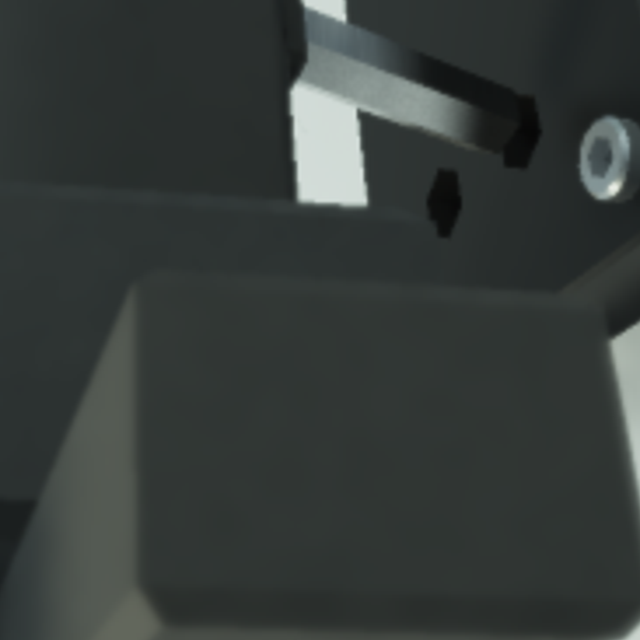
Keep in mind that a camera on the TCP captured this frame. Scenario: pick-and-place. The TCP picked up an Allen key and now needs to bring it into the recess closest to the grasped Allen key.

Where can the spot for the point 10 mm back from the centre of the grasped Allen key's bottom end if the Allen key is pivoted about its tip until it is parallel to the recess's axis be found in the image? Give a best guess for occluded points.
[365, 102]

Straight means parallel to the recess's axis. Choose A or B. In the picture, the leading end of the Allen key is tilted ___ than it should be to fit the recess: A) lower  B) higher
A

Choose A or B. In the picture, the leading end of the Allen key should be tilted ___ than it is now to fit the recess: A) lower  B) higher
B

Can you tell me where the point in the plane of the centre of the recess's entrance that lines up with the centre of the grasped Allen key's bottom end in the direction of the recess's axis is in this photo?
[538, 127]

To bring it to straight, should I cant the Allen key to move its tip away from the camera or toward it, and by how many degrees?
Tip toward the camera, 15°

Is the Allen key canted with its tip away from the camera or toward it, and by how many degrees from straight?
Tip away from the camera, 15°

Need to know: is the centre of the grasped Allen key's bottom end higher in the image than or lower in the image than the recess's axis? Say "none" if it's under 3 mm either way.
none

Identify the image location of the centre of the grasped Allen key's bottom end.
[496, 121]

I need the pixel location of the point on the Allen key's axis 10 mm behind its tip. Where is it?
[390, 81]

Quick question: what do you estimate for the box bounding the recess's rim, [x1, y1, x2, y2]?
[498, 94, 540, 169]

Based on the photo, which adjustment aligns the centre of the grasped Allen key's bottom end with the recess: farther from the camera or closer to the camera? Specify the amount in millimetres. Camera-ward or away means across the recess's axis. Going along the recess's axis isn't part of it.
2.6 mm farther

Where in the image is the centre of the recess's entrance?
[519, 131]
